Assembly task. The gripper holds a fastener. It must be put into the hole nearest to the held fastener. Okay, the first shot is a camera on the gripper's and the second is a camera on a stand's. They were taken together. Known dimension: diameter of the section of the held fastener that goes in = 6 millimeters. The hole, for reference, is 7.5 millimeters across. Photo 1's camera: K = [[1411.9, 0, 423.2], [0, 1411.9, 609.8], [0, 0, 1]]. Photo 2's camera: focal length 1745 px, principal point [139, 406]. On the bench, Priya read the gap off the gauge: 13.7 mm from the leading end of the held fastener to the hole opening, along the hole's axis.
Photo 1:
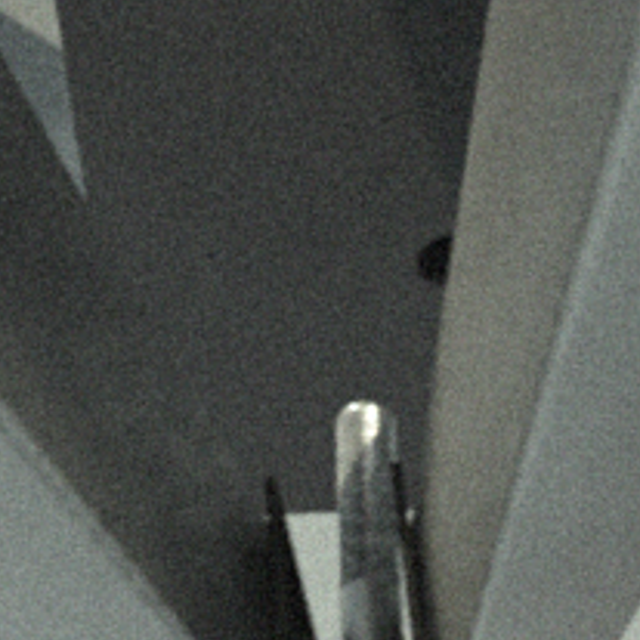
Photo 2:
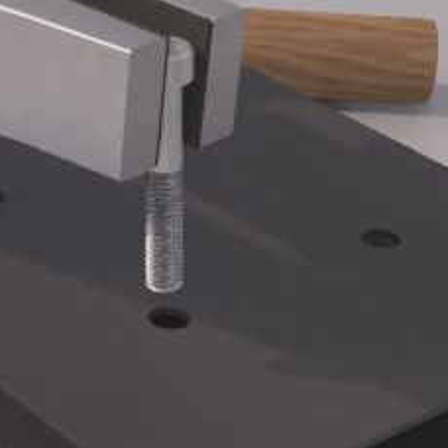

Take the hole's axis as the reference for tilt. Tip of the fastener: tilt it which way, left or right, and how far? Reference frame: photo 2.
5° to the left
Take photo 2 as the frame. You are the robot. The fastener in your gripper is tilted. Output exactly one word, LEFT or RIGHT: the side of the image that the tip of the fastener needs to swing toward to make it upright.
LEFT
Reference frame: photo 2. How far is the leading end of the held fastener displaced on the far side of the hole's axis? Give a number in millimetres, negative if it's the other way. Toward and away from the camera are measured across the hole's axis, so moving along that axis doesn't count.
-12.6
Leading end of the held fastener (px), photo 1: [365, 420]
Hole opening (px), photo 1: [453, 260]
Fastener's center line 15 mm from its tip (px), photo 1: [369, 540]
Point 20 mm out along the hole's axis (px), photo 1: [478, 416]
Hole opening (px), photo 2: [169, 318]
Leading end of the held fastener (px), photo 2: [164, 284]
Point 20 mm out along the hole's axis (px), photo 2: [179, 214]
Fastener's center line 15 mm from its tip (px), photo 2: [163, 200]
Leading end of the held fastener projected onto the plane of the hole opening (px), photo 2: [157, 356]
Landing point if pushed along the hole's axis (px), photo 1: [353, 316]
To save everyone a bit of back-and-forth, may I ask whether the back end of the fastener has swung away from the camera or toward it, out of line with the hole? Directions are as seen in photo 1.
Toward
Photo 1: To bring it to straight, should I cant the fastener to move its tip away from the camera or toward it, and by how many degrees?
Tip toward the camera, 4°
